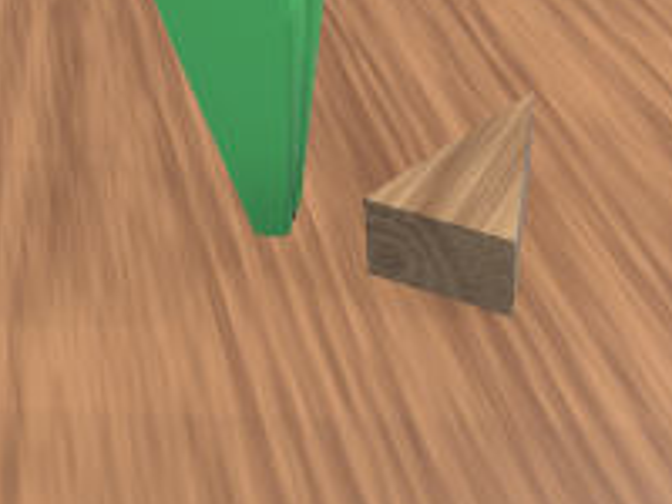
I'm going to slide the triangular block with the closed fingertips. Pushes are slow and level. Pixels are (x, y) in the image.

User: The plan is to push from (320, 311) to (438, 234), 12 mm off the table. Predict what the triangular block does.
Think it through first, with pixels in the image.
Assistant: In the image, it goes mostly right.
The center of mass is at (472, 210).
The push's line passes through the center of mass.
Pushing right, through the center of mass, slides it with almost no turn.
Answer: It slides along with almost no turn.
